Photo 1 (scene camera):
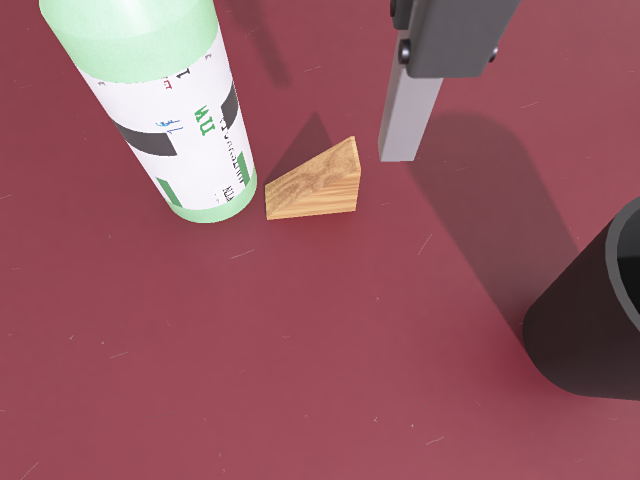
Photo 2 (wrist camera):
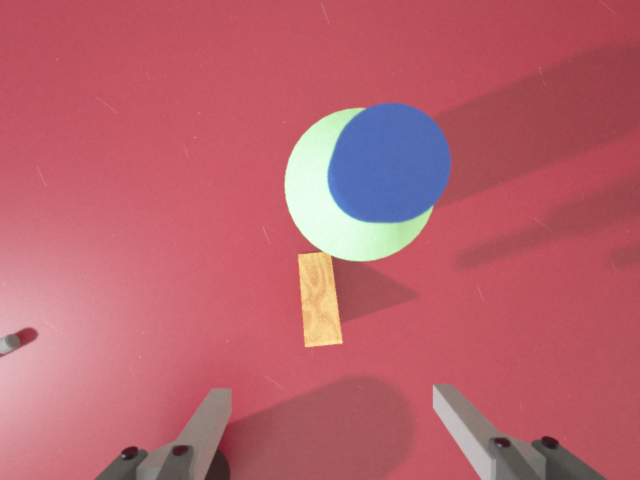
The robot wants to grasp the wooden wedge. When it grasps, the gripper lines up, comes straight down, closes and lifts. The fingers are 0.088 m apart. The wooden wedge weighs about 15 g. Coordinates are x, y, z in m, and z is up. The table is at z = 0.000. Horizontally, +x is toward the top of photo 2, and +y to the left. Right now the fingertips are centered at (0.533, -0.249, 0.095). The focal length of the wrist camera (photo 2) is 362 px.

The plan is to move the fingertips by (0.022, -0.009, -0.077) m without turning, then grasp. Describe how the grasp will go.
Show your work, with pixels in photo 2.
Open fingertips: (271, 308) and (407, 306)
Their height above the table: 0.018 m
Way in: clear.
The fingers overlap it by 0.014 m from their tips.
Width at the pads: 0.021 m
Once gripped, the pads press on it head-on.
Weight: about 15 g
Center of mass: (319, 304), 0.001 m horizontally from the middle of where it's gripped
The pads can hold that.
Answer: It's held firmly, and lifts cleanly.
